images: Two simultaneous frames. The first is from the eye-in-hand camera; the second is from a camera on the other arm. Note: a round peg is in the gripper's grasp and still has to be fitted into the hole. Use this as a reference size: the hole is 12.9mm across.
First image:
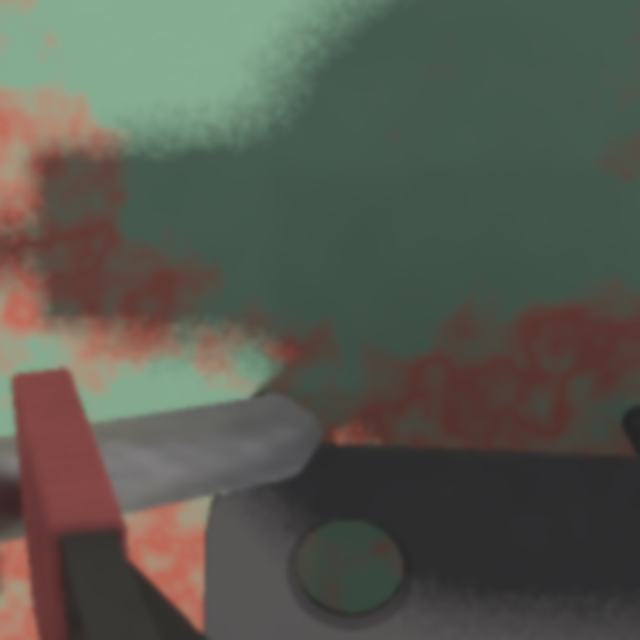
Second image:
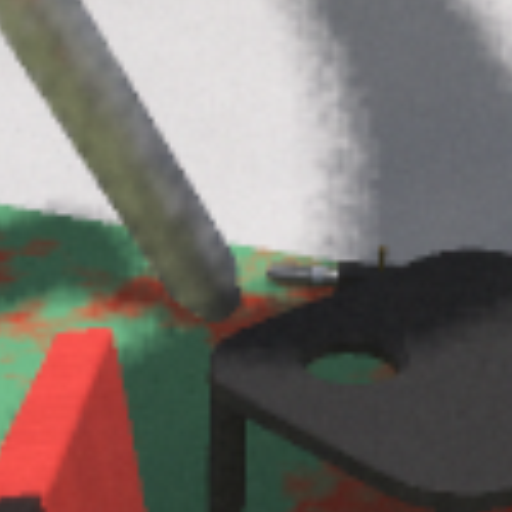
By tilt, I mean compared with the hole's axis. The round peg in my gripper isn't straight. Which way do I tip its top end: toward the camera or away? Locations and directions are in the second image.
Away from the camera.
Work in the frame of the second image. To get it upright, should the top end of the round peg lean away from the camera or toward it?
away
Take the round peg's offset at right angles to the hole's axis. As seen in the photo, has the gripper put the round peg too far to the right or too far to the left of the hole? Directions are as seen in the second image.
It has put it too far to the left.
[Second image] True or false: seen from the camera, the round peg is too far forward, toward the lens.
False
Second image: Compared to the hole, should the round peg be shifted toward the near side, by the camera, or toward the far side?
Toward the near side, 8.7 mm.
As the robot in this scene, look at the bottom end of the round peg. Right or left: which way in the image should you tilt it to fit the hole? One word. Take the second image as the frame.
left
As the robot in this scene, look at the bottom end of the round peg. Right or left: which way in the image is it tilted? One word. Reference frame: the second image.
right
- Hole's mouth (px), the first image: (349,572)
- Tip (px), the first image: (299,432)
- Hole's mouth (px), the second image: (352,356)
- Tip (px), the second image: (221,307)
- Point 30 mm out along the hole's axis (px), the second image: (364,143)
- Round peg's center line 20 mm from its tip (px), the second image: (154,199)
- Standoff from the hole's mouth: 2.3 mm
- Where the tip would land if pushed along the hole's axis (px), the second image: (221,322)
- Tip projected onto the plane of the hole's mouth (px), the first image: (300,426)
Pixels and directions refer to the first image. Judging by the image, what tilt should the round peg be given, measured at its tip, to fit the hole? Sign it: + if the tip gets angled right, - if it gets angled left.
-28°
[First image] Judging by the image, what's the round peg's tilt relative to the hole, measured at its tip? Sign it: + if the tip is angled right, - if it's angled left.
28°
